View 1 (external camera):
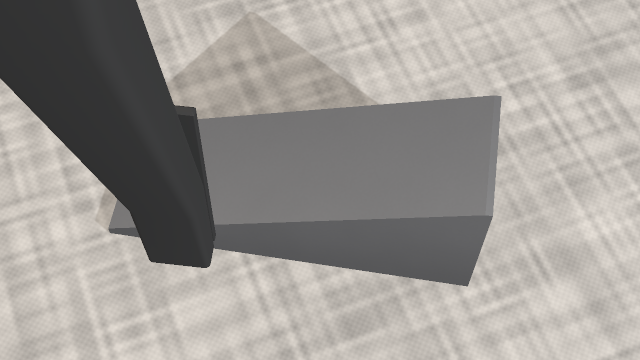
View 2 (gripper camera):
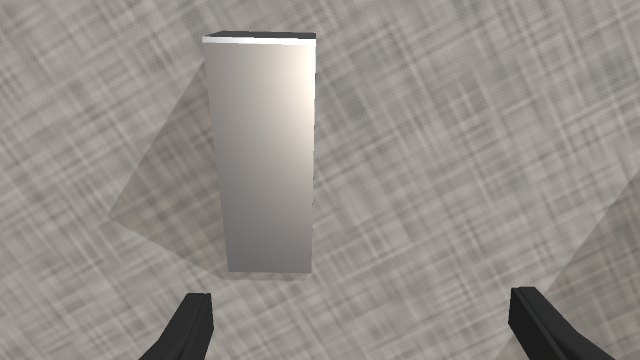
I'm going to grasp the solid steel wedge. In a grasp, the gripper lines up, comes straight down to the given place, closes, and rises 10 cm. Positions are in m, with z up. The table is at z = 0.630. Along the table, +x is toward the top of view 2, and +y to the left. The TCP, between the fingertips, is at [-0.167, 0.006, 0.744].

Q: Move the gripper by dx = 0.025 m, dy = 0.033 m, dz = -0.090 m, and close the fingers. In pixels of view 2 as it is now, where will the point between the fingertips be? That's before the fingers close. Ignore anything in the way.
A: [264, 137]

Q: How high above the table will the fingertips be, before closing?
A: 0.024 m

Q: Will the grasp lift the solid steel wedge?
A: Yes.

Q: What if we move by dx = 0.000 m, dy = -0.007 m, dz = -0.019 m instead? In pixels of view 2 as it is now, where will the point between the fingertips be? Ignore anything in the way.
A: [380, 274]

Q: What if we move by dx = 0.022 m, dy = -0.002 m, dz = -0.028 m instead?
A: [361, 196]

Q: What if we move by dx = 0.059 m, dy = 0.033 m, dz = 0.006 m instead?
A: [222, 88]

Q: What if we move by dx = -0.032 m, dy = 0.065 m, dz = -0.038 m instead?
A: [163, 334]
